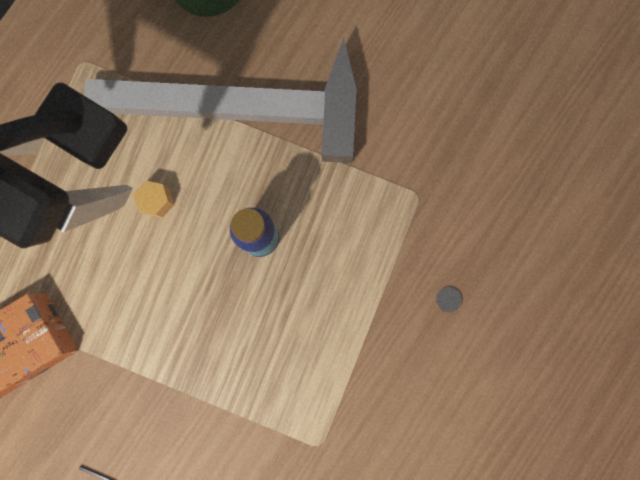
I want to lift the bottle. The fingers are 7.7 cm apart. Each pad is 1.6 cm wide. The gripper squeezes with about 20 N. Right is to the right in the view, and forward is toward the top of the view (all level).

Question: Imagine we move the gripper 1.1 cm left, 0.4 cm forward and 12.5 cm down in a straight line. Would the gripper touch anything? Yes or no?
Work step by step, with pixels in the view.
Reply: Path of the gripper's tip: [82, 169] to [116, 190]
Height above the table: 14.7 cm to 2.2 cm
After 11.8 cm, a finger hits the hexagonal plastic block at [146, 212].
Answer: Yes
